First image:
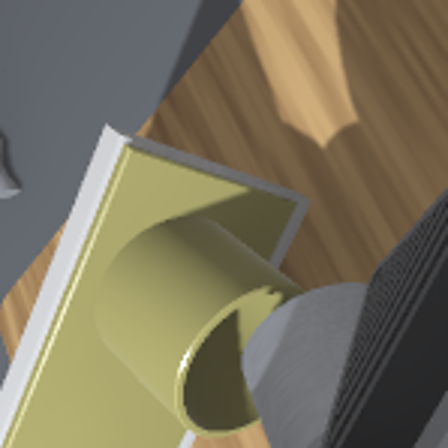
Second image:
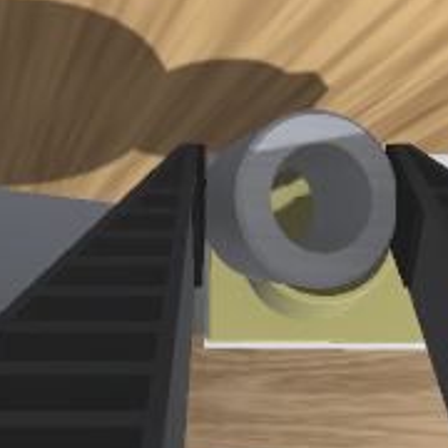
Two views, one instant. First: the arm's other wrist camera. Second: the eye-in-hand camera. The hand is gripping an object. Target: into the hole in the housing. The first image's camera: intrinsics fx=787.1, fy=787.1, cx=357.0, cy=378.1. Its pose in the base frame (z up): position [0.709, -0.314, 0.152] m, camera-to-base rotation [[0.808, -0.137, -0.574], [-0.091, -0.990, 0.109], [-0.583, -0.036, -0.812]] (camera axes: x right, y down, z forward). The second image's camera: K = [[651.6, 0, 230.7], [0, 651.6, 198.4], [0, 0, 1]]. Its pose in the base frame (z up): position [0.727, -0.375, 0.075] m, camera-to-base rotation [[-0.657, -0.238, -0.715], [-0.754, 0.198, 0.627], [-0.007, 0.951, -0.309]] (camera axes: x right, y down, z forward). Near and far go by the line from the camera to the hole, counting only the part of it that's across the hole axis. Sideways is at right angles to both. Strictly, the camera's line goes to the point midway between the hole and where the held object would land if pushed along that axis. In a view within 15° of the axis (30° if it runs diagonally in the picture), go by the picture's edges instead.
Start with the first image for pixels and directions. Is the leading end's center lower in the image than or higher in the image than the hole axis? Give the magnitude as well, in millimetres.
Higher, 12.2 mm
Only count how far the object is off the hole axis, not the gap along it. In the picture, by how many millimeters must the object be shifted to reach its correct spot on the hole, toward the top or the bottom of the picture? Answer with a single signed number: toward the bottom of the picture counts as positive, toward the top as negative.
+12.2 mm
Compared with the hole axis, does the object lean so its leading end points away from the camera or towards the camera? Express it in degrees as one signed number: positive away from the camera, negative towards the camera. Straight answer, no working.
5
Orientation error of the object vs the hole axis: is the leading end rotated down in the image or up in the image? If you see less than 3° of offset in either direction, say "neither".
Up
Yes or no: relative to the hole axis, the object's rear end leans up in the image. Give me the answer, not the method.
No
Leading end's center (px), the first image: x=324, y=345
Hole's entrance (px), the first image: x=253, y=365
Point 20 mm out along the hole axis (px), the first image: x=315, y=420
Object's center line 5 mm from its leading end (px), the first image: x=333, y=365
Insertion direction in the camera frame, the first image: [-0.67, -0.55, 0.50]
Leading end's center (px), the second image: x=271, y=207
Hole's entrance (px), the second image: x=321, y=226
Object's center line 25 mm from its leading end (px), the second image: x=319, y=198
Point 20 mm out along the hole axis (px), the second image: x=334, y=201
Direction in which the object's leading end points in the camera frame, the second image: [-0.30, 0.08, 0.95]
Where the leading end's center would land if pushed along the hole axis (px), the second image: x=268, y=223
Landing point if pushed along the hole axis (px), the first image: x=282, y=311
